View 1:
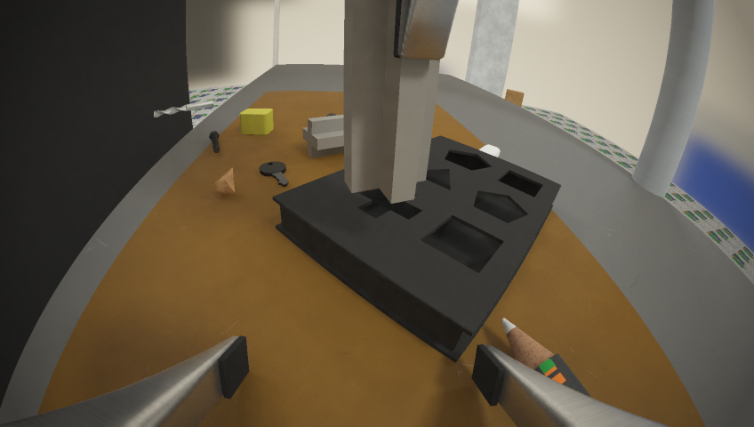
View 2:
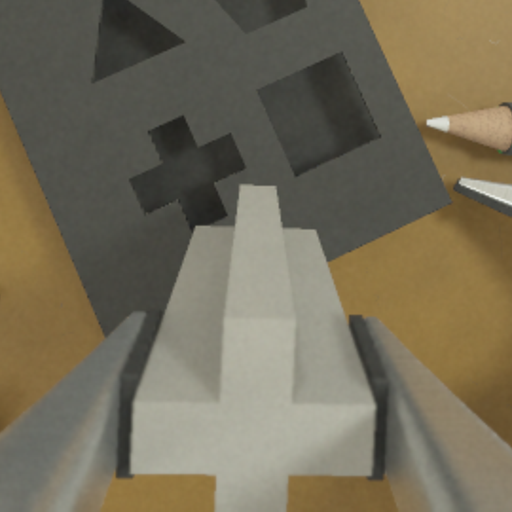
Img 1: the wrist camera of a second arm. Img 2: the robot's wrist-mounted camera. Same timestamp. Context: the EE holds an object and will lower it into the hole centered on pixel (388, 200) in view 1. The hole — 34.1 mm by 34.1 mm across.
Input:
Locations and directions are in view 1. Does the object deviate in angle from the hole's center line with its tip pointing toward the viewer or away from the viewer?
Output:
Away
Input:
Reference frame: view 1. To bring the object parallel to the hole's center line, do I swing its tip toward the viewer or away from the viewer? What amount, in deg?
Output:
Toward, 3 degrees
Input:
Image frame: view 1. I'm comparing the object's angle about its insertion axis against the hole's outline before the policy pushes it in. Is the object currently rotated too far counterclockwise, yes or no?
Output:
No.
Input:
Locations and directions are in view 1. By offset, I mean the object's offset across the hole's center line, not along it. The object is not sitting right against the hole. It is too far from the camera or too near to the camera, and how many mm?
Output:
Too near to the camera, by 25.8 mm.
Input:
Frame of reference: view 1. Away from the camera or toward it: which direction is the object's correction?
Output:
Away from the camera.
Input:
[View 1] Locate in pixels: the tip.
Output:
[385, 180]
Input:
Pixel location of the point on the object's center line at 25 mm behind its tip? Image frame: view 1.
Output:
[389, 120]
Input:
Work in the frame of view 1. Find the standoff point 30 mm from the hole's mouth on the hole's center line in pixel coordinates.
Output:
[396, 146]
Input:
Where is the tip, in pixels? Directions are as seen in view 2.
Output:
[255, 245]
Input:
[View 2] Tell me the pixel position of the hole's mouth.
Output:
[187, 173]
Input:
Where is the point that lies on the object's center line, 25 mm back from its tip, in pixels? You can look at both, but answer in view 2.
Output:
[254, 286]
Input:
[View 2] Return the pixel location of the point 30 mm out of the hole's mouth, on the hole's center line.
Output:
[170, 191]
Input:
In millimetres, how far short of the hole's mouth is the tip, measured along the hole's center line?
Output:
24.3 mm
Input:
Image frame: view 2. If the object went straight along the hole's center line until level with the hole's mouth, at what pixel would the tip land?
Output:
[256, 222]
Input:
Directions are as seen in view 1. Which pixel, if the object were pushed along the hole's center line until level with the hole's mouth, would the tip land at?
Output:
[379, 229]
